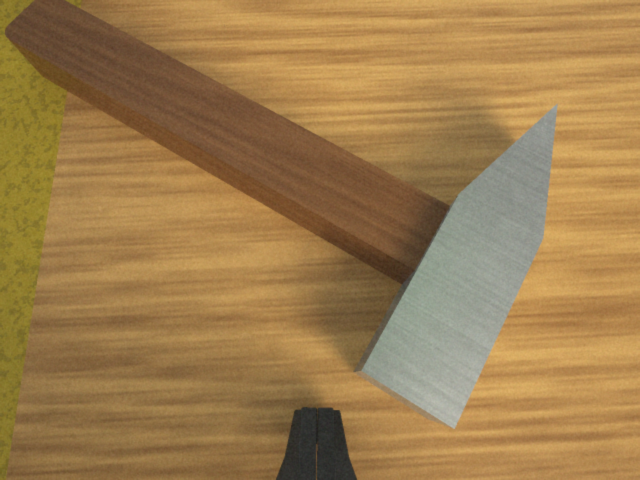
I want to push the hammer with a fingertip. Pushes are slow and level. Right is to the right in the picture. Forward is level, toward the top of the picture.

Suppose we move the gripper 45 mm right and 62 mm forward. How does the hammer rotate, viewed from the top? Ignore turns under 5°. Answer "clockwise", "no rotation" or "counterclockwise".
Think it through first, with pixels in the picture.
The push goes from (317, 425) to (432, 255).
In the picture, it goes mostly up.
The center of mass is at (434, 259). Projected to the push's height, it's at (428, 265).
The push's line passes through the center of mass.
Pushing up, through the center of mass, slides it with almost no turn.
Answer: no rotation

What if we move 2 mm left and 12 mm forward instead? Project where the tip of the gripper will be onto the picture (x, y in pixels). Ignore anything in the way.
(310, 388)
